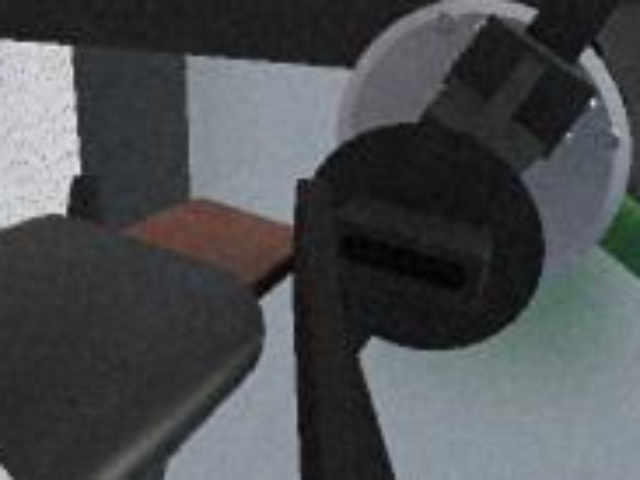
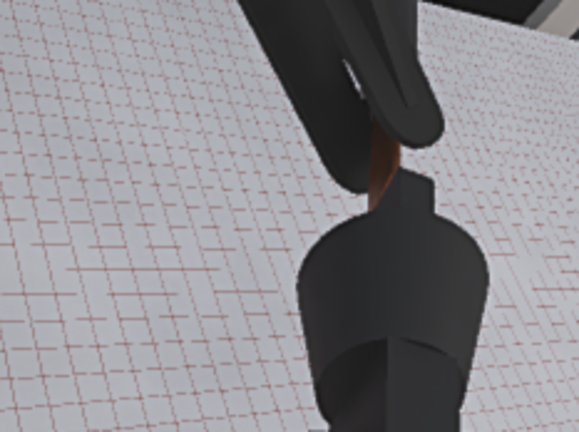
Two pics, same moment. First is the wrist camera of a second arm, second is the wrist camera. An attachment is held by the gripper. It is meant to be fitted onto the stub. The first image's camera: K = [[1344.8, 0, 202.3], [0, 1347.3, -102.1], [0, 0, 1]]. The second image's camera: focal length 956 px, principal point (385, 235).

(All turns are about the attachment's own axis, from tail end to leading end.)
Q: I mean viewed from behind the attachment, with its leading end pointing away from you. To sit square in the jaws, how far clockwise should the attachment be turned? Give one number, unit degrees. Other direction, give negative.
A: -23
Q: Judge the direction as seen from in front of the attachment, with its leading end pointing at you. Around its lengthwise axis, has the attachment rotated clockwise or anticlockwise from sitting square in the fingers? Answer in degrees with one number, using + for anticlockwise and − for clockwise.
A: 23
